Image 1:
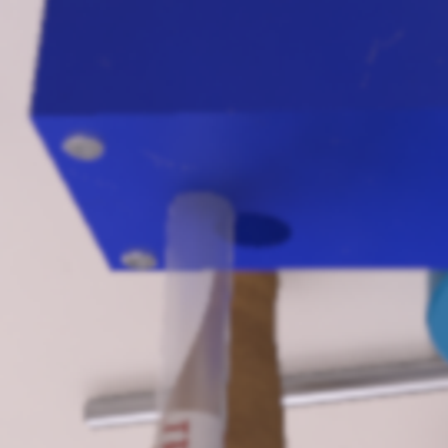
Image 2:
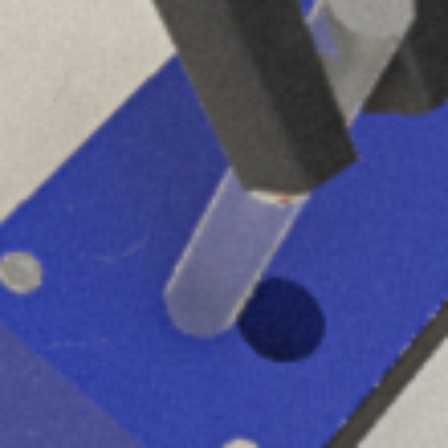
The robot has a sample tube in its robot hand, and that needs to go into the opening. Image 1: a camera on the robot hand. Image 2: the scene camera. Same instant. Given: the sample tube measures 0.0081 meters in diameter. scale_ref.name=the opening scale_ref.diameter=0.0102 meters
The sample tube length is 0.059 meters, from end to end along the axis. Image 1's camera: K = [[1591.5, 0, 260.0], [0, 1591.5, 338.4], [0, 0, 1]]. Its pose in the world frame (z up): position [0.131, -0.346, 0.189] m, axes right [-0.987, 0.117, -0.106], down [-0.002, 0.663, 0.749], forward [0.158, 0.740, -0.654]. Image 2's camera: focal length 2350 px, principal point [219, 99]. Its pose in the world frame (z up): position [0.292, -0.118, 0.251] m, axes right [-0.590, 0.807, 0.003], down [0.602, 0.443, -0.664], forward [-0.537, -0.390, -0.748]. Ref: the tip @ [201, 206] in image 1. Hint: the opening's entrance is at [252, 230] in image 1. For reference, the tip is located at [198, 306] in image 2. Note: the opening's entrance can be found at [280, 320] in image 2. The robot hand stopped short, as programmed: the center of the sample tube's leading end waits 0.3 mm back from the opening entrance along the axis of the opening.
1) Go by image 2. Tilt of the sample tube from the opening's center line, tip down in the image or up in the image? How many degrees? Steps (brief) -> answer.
Tip at [198, 306]
50 mm back along its center line: [338, 55]
If it were straight, that would be at [337, 76]
The difference has a component of 21.8 px up in the image
At about 9.42 px/mm, that's 21.8 / 9.42 = 2.3 mm
Its tail end leans asin(2.3 / 50) = 3° that way, so its tip points down in the image
Answer: down, 3°

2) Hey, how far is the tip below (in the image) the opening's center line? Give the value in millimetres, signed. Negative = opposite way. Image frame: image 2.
-0.4
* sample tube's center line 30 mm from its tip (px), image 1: [190, 427]
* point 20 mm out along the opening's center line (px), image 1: [242, 373]
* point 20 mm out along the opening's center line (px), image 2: [335, 239]
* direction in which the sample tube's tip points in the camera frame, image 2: [-0.26, 0.53, 0.81]
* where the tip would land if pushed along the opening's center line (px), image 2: [198, 307]
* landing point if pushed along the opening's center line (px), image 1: [201, 203]
